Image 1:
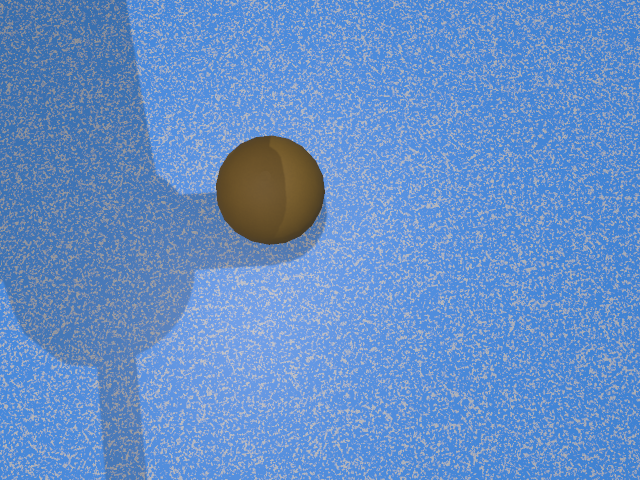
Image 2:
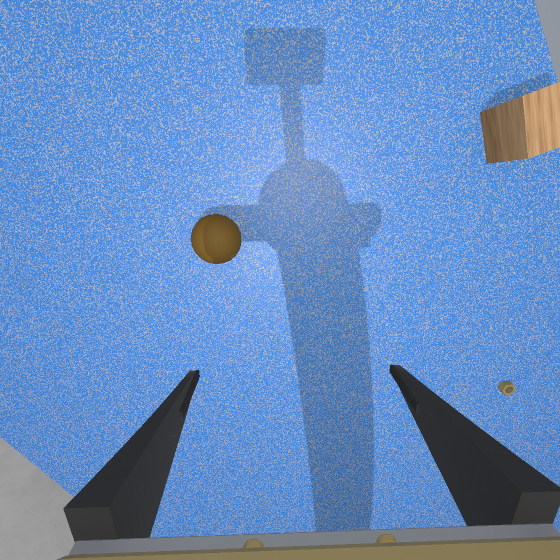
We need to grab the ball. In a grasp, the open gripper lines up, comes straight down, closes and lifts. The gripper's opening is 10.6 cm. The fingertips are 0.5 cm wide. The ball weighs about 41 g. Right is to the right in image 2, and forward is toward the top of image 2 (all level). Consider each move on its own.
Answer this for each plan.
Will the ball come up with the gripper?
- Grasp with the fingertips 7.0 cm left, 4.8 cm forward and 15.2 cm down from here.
Yes
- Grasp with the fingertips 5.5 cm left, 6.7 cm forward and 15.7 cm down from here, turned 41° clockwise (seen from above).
No
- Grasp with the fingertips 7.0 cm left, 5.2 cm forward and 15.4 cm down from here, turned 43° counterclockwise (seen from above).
Yes
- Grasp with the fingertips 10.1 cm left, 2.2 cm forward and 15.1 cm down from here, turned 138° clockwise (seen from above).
No
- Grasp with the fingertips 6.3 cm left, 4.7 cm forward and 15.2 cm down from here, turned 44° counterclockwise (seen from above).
Yes
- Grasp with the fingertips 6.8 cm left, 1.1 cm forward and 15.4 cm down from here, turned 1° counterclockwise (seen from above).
No
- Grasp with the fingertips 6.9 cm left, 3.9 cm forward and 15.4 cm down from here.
Yes
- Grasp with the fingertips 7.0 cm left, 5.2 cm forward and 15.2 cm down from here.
Yes
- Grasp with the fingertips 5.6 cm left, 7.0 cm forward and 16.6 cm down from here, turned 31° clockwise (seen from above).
No
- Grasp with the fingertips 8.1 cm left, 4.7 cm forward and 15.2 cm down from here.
Yes
